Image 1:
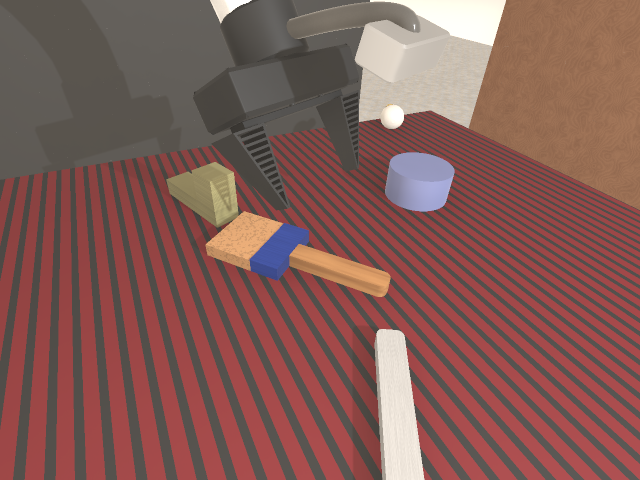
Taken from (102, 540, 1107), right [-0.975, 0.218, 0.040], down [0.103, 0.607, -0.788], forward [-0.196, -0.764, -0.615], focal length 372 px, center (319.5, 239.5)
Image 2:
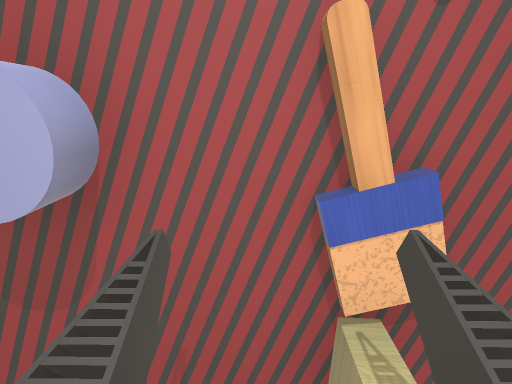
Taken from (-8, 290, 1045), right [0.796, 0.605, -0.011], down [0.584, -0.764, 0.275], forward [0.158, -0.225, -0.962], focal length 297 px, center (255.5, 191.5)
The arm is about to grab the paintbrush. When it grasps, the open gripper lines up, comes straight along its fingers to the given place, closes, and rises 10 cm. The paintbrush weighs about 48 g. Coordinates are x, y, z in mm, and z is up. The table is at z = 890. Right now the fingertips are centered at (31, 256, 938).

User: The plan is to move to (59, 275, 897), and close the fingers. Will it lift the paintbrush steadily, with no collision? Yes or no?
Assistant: No
